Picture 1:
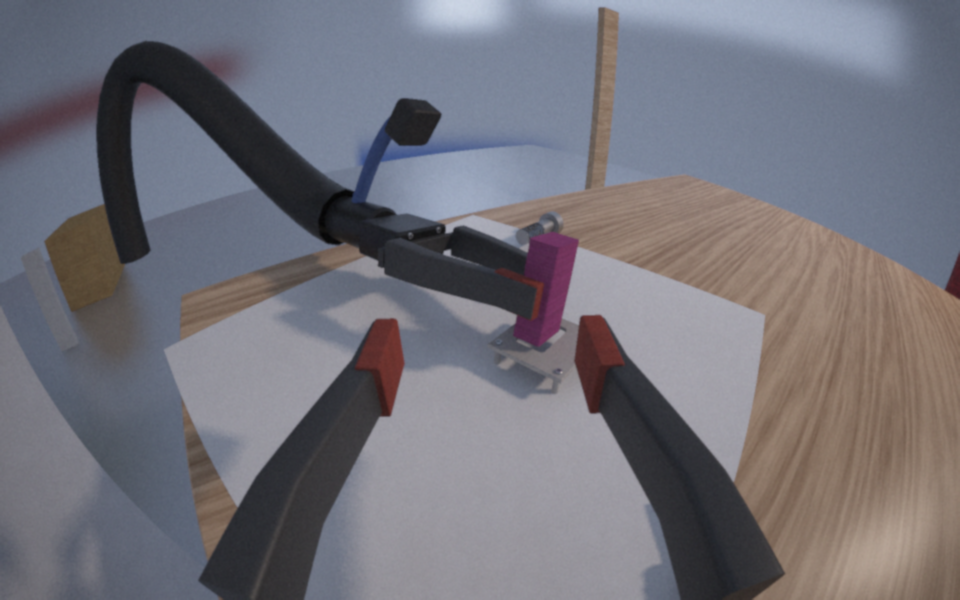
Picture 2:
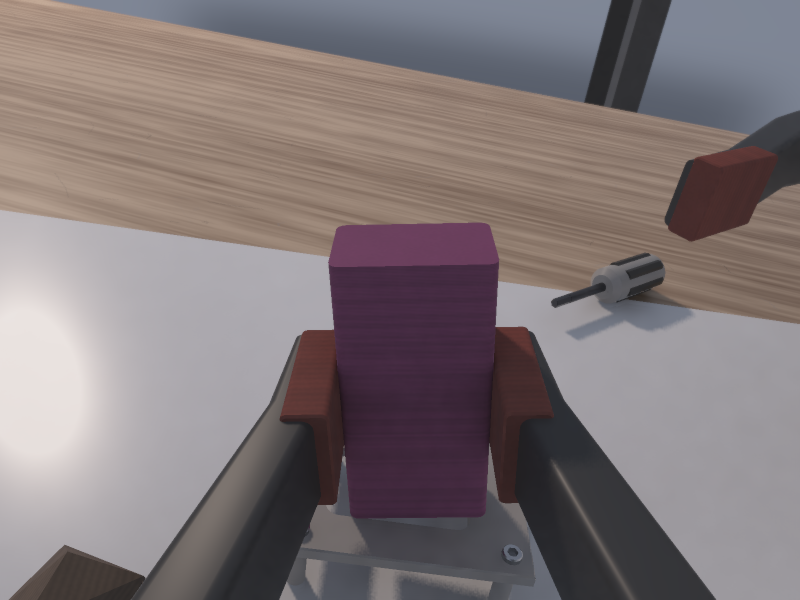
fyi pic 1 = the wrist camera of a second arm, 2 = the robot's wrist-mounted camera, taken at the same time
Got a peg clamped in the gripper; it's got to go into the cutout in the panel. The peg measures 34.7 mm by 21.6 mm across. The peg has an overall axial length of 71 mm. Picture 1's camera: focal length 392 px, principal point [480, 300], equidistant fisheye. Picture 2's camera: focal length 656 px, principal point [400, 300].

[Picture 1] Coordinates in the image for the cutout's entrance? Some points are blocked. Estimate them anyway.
[541, 334]
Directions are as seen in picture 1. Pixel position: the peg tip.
[536, 333]
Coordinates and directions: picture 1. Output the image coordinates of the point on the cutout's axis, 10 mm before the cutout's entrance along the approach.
[543, 323]
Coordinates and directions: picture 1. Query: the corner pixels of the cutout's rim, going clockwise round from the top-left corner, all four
[513, 340], [540, 317], [568, 329], [542, 353]
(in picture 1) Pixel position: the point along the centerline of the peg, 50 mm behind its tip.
[549, 268]
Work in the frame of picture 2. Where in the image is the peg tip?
[417, 486]
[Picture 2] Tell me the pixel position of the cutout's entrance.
[399, 486]
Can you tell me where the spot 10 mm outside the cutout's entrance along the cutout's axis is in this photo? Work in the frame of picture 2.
[404, 459]
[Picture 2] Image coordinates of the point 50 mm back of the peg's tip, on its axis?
[414, 326]
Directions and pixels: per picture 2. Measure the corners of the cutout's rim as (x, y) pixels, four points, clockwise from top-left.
[336, 446], [466, 462], [470, 531], [323, 513]
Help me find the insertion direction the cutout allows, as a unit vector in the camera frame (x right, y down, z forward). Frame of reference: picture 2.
[-0.13, 0.86, 0.50]
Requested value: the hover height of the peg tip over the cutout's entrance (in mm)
2.9 mm
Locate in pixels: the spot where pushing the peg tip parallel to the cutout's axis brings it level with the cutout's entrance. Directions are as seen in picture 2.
[415, 494]
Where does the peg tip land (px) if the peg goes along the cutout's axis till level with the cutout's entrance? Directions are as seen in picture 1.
[536, 336]
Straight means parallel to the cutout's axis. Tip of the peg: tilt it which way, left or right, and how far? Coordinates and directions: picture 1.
4° to the right
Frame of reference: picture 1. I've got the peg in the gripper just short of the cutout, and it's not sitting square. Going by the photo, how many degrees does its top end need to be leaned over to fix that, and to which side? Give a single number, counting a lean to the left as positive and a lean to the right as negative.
4°
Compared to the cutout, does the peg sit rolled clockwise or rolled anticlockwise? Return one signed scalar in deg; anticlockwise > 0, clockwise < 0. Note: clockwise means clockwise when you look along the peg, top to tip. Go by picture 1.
2
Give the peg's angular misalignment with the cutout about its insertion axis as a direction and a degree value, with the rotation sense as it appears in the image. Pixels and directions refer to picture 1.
anticlockwise 2 deg
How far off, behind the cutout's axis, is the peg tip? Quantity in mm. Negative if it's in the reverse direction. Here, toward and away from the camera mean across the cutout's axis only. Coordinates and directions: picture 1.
-3.0
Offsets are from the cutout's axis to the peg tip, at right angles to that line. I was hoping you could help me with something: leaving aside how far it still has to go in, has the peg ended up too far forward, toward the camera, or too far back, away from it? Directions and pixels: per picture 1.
forward
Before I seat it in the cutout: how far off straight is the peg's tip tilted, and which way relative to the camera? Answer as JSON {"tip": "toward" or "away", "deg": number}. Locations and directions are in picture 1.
{"tip": "toward", "deg": 8}
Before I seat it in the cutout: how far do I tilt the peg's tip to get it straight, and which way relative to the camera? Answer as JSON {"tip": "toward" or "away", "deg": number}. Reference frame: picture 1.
{"tip": "away", "deg": 8}
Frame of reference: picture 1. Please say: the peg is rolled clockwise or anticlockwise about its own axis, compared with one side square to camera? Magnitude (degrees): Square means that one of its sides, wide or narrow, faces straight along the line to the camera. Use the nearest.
Clockwise, 23 deg
